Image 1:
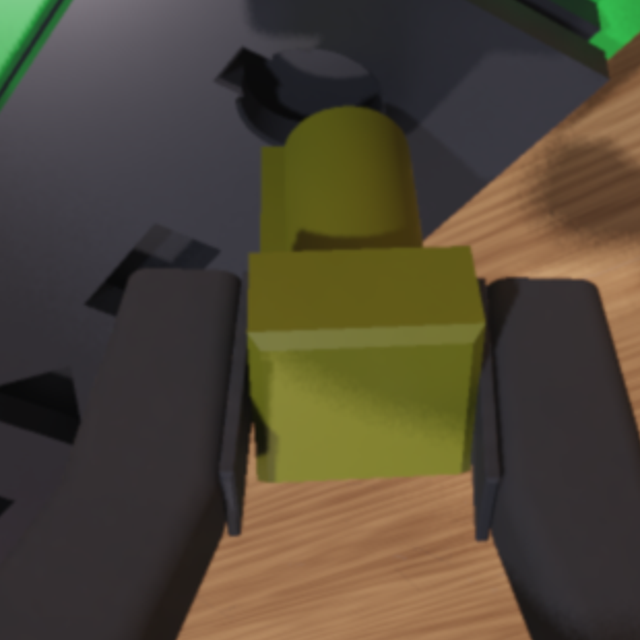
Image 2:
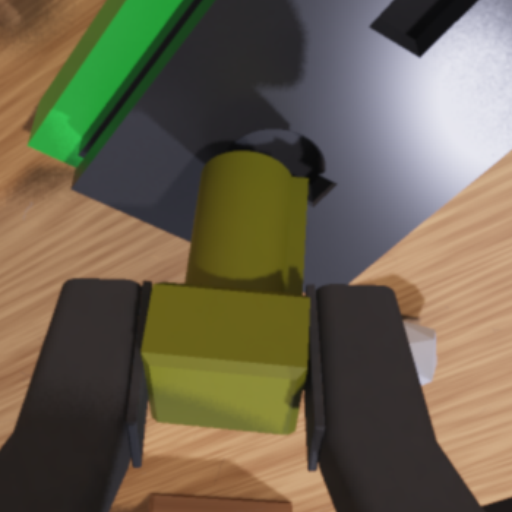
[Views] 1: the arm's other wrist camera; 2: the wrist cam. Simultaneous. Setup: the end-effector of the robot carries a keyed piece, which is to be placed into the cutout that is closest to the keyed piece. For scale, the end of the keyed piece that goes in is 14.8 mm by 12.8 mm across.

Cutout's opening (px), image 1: [310, 104]
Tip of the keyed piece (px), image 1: [346, 154]
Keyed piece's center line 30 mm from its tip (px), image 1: [364, 391]
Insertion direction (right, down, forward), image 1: [0.03, -0.70, 0.72]
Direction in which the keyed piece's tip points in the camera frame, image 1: [-0.07, -0.58, 0.81]
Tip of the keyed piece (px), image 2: [246, 178]
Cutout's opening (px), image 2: [272, 169]
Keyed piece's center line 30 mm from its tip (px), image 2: [224, 382]
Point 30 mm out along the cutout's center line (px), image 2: [280, 343]
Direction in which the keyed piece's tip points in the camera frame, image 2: [0.10, -0.77, 0.64]
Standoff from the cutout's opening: 0.0046 m
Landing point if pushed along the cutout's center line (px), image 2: [246, 156]
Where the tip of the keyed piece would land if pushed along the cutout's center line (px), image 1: [348, 122]
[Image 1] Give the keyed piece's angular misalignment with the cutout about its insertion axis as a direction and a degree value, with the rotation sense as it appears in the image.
anticlockwise 33 deg
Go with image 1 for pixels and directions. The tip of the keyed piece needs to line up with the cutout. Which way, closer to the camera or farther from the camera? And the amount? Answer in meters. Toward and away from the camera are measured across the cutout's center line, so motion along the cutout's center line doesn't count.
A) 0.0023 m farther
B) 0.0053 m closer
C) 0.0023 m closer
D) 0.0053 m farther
C
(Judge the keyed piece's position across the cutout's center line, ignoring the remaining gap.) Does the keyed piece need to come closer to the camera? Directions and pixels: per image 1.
Yes.
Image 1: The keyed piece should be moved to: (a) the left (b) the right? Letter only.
a
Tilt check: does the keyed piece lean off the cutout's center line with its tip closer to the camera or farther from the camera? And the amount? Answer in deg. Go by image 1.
Farther, 9°
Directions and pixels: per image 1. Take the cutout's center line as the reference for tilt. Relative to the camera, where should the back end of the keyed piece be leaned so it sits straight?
Away from the camera
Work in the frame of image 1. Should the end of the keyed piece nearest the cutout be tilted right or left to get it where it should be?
right
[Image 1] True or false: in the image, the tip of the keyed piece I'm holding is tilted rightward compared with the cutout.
False
